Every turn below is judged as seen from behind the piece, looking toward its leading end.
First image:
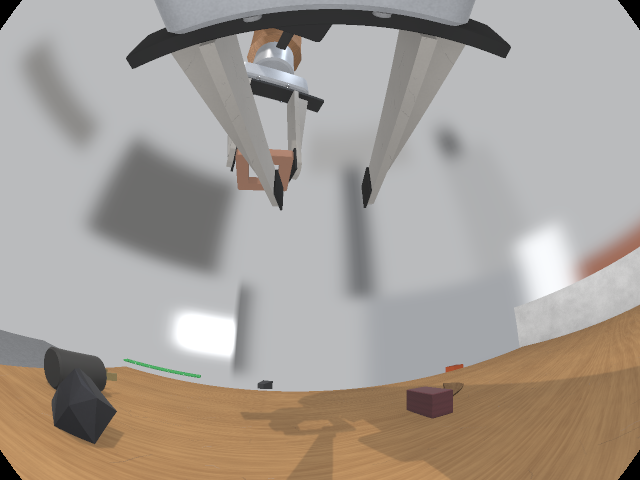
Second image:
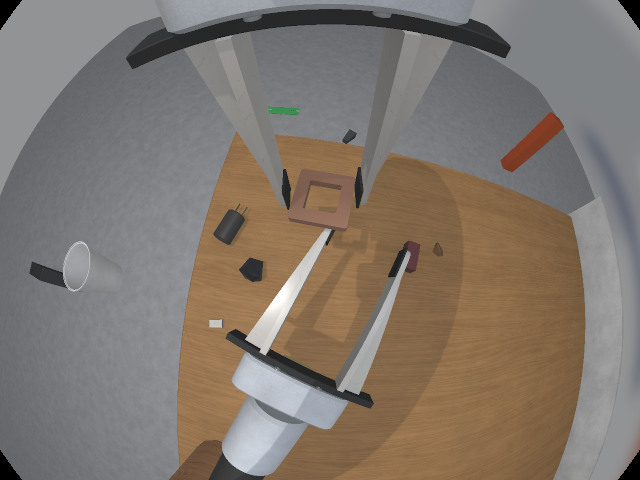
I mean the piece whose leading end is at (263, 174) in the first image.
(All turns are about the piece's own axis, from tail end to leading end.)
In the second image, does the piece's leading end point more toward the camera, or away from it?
away
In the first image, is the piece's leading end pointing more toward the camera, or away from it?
toward
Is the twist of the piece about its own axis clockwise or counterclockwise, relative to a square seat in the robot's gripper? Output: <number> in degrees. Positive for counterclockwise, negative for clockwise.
-13.2
